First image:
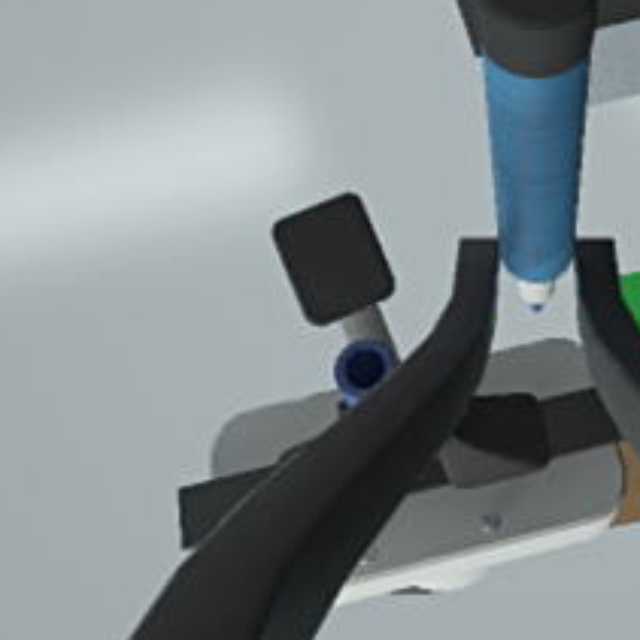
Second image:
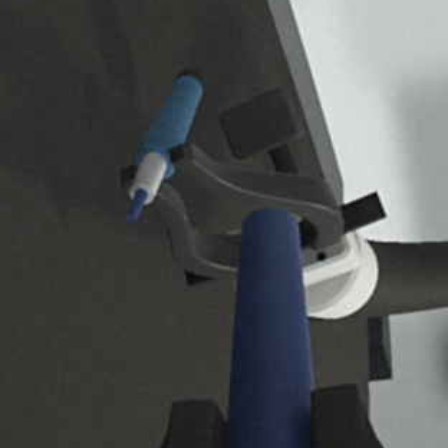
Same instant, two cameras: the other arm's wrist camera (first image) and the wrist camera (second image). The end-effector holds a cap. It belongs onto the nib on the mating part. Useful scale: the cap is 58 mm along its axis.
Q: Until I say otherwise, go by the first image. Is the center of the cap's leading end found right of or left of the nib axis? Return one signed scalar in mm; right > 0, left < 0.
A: -34.0
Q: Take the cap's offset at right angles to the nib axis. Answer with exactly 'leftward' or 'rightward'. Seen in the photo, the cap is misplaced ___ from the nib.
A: leftward
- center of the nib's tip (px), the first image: (536, 307)
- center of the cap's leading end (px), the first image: (364, 368)
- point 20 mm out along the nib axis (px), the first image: (536, 339)
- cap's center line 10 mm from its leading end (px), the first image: (371, 381)
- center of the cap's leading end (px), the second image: (269, 230)
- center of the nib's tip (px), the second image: (131, 218)
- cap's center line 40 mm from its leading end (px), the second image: (271, 390)
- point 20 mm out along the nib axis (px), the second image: (109, 272)
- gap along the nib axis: 12.0 mm
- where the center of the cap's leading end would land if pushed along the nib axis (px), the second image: (269, 198)
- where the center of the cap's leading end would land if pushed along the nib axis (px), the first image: (354, 350)
